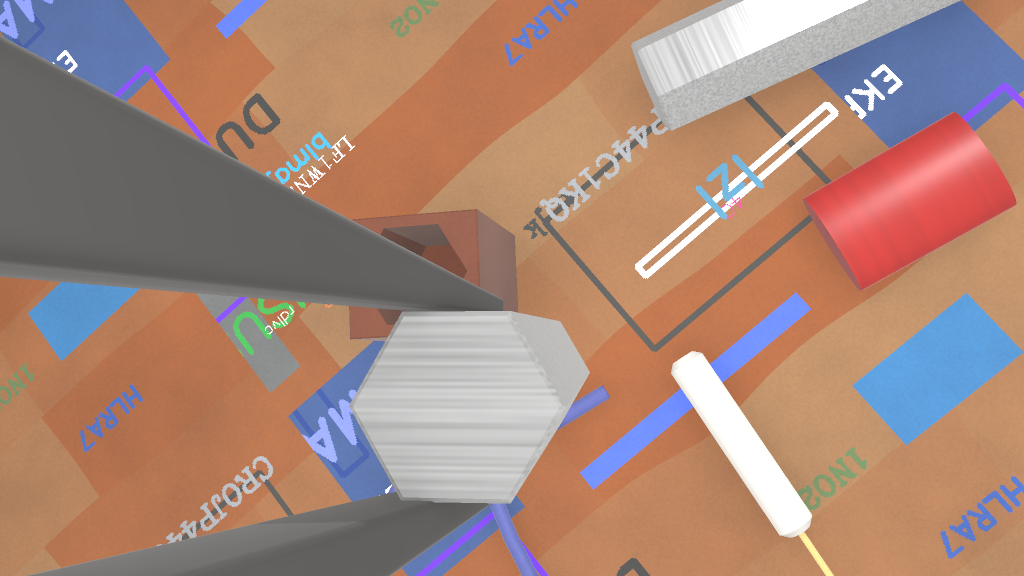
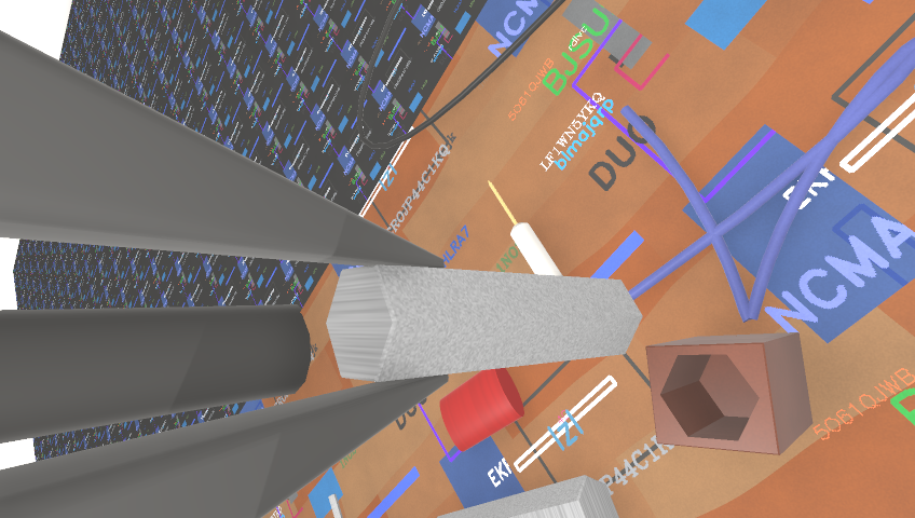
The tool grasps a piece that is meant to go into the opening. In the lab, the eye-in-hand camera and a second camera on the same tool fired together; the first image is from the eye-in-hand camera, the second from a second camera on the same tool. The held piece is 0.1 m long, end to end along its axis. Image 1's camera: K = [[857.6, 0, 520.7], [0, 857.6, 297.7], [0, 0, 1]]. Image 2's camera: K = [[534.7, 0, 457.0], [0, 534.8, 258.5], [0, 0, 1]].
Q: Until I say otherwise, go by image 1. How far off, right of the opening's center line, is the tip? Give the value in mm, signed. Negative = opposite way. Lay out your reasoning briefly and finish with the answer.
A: Tip at (531, 372), opening at (412, 274)
Gap along the axis ≈ 1.3 mm
Pushed straight in, it lands at (532, 372)
Its miss has a component of 120.3 px right
Scale that way ≈ 3.87 px/mm
Offset = 120.3 / 3.87 = 31.1 mm
So: 31.1

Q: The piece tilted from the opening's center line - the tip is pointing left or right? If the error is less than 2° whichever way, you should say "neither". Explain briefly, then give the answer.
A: Tip at (531, 372)
50 mm back along its center line: (504, 384)
If it were straight, that would be at (483, 376)
The difference has a component of 21.3 px right
At about 5.21 px/mm, that's 21.3 / 5.21 = 4.1 mm
Its tail end leans asin(4.1 / 50) = 5° that way, so its tip points left
So: left

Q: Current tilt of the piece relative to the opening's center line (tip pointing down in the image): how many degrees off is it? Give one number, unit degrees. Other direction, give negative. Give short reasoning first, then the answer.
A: Tip at (531, 372)
50 mm back along its center line: (504, 384)
If it were straight, that would be at (483, 376)
The difference has a component of 7.7 px down in the image
At about 5.37 px/mm, that's 7.7 / 5.37 = 1.4 mm
Its tail end leans asin(1.4 / 50) = 2° that way, so its tip points up in the image
So: -2

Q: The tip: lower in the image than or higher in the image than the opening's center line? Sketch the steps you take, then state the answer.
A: Tip at (531, 372), opening at (412, 274)
Gap along the axis ≈ 1.3 mm
Pushed straight in, it lands at (532, 372)
Its miss has a component of 98.5 px down in the image
Scale that way ≈ 3.99 px/mm
Offset = 98.5 / 3.99 = 24.7 mm
So: lower
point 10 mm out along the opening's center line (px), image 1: (399, 270)
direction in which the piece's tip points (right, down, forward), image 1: [0.11, 0.04, 0.99]
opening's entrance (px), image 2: (706, 396)
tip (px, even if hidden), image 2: (605, 316)
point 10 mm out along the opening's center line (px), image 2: (695, 401)
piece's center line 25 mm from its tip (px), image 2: (561, 317)
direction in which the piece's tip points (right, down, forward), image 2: [0.74, 0.06, 0.67]
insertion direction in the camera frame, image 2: [0.68, 0.04, 0.73]
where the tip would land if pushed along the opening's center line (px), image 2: (607, 316)

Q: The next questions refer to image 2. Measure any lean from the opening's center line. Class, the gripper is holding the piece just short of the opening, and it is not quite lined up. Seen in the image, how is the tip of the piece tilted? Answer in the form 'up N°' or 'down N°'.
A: down 3°

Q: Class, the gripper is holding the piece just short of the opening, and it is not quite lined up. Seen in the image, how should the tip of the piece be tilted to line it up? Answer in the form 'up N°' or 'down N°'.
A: up 3°
